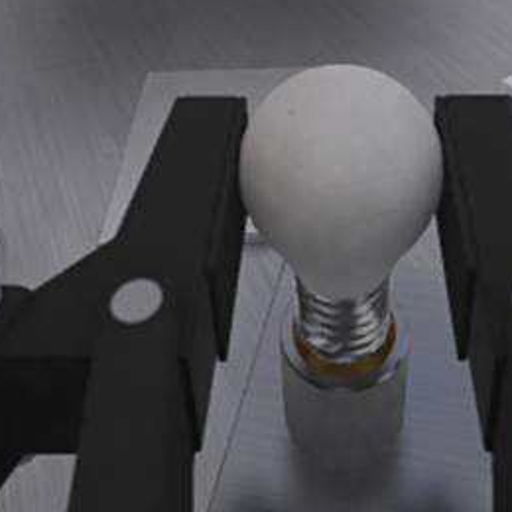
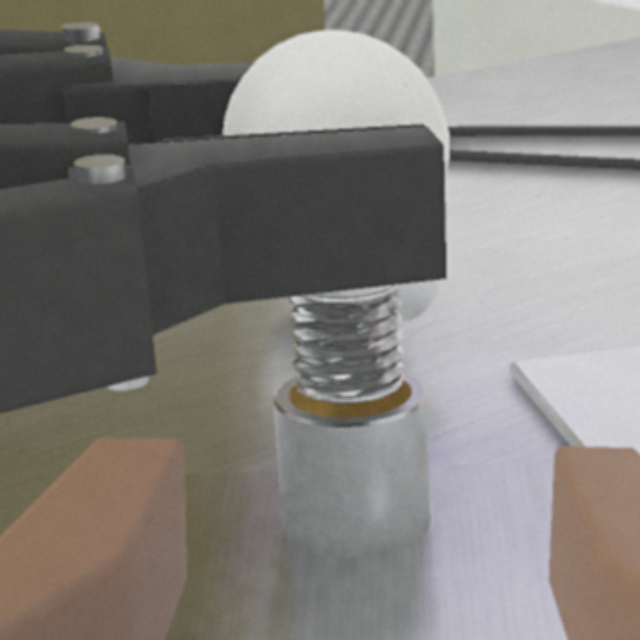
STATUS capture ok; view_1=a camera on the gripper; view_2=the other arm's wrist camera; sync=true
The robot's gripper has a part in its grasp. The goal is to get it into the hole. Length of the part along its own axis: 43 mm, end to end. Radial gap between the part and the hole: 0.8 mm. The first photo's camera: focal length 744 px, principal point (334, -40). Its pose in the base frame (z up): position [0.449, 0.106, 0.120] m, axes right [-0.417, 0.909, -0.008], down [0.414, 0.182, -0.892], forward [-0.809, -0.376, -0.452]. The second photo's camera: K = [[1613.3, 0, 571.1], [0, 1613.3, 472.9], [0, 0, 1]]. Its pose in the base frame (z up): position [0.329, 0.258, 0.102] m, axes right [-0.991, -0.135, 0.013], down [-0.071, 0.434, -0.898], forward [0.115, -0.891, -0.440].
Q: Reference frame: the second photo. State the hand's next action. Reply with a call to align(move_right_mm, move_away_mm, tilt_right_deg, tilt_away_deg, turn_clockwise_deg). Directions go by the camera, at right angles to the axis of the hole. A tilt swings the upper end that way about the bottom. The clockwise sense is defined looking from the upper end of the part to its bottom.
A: align(0.1, -0.1, 0, 0, 0)
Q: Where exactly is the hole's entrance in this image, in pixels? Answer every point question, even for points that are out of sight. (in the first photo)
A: (344, 328)
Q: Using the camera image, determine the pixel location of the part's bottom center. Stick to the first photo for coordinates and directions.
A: (343, 322)
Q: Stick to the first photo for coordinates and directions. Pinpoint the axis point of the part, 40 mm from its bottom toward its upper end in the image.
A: (340, 105)
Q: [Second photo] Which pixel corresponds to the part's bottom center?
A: (349, 383)
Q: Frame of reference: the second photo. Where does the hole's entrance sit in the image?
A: (350, 393)
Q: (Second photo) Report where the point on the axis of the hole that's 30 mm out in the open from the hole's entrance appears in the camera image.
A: (338, 159)
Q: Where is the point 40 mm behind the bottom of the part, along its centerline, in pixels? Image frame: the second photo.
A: (332, 62)
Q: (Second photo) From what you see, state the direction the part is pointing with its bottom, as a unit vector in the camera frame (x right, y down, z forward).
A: [-0.01, 0.90, 0.43]
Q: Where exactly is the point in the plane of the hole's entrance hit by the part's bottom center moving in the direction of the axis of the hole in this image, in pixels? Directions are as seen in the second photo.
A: (350, 392)
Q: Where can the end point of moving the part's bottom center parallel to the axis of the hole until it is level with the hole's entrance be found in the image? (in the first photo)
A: (343, 328)
